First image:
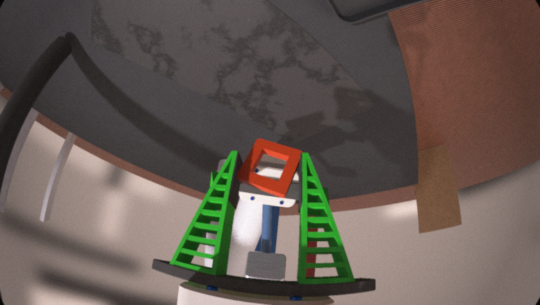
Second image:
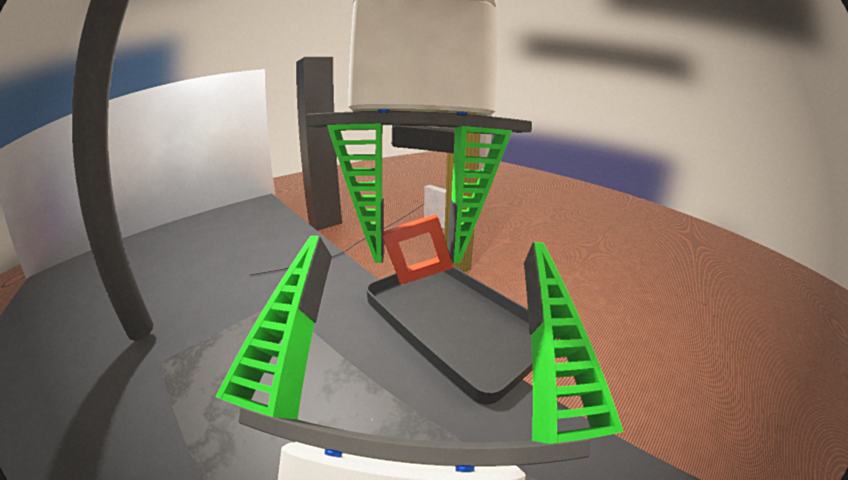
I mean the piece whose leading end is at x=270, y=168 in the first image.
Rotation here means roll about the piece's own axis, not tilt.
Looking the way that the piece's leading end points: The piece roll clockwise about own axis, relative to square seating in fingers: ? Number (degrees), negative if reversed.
+19
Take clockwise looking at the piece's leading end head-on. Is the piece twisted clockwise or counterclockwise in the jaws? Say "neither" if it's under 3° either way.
counterclockwise
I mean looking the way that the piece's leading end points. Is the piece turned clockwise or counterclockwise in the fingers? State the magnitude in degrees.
clockwise, 19°
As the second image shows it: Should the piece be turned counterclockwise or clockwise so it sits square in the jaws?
clockwise
